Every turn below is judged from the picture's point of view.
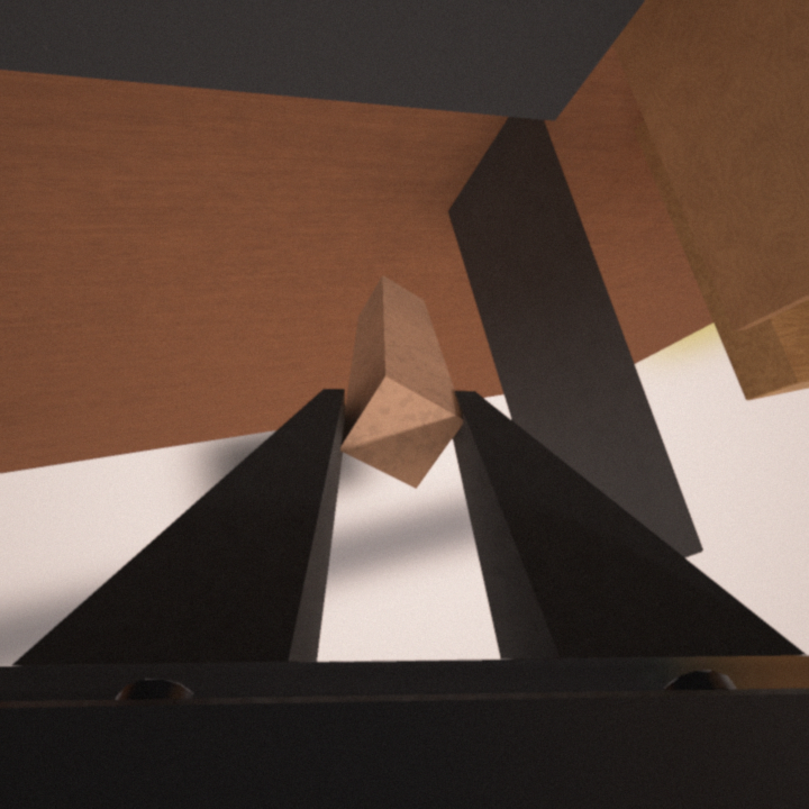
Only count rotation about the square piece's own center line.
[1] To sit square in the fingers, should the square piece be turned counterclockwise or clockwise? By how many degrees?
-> counterclockwise, 29.7 degrees
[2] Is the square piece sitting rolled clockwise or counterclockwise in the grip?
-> clockwise
